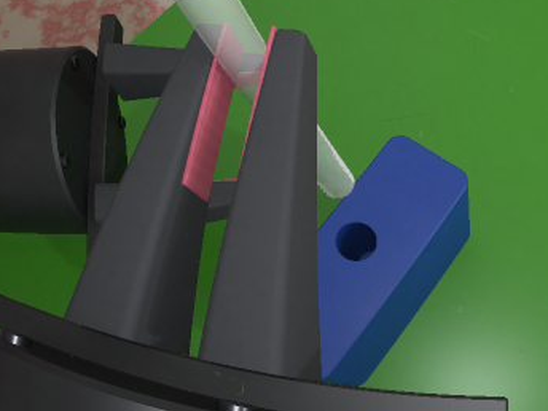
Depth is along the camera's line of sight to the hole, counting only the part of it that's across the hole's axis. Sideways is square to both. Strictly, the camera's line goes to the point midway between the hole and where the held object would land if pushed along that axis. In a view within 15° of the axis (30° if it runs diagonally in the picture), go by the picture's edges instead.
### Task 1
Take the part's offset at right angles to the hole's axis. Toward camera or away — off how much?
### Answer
6.4 mm away from the camera.

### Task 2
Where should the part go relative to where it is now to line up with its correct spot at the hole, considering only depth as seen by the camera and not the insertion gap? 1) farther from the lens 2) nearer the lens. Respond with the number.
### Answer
2

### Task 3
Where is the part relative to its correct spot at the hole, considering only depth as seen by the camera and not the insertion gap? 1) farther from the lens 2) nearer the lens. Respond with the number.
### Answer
1

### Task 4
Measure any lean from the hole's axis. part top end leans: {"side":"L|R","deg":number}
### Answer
{"side":"L","deg":3}

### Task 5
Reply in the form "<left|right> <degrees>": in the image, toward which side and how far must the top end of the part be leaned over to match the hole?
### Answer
right 3

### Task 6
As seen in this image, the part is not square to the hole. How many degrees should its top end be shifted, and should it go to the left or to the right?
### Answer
3 degrees, to the right

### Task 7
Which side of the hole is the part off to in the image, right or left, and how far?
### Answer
Right, 4.8 mm
